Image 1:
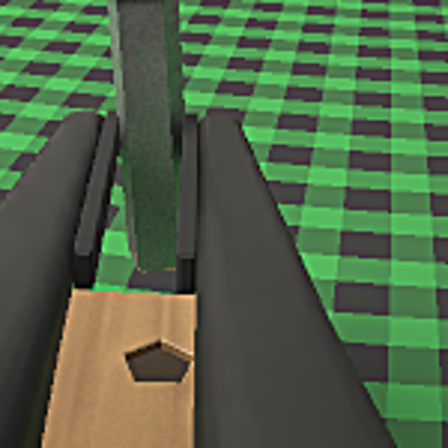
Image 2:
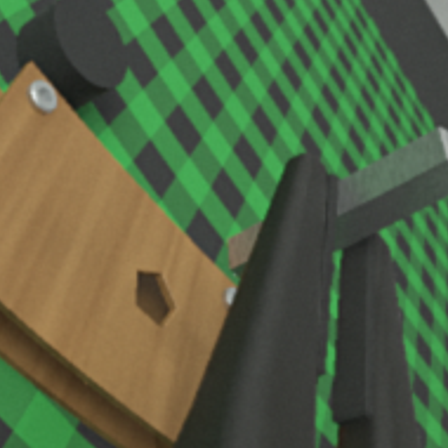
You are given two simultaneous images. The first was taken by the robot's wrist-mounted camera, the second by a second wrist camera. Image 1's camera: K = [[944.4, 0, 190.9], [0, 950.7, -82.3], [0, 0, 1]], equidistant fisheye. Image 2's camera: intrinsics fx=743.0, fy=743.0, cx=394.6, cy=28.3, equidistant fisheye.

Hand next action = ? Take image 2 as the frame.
Swing the held pentagonal piece's back end 3° toward the bottom of the picture and 2° further from the camera, pivoting on its leading end. Then slide it straight in.
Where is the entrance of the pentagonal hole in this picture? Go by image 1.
(159, 361)
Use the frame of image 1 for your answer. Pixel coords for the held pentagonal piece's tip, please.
(160, 257)
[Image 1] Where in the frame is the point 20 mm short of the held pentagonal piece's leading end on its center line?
(151, 142)
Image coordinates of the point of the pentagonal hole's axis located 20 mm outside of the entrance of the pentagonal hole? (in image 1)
(159, 263)
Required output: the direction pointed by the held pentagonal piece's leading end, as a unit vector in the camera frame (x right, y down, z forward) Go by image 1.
[0.05, 0.98, 0.21]
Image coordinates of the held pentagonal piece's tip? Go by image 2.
(242, 263)
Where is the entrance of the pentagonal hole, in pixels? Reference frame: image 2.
(155, 296)
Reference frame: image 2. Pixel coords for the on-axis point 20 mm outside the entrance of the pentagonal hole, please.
(238, 264)
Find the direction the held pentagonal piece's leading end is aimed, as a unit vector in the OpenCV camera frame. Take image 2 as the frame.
[-0.83, 0.50, 0.25]
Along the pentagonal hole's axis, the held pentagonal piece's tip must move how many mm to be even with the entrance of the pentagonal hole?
21.0 mm
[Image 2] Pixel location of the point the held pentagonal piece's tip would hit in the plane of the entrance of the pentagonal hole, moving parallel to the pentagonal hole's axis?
(155, 297)
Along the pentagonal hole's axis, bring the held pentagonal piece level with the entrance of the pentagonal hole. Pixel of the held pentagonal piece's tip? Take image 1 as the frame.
(159, 362)
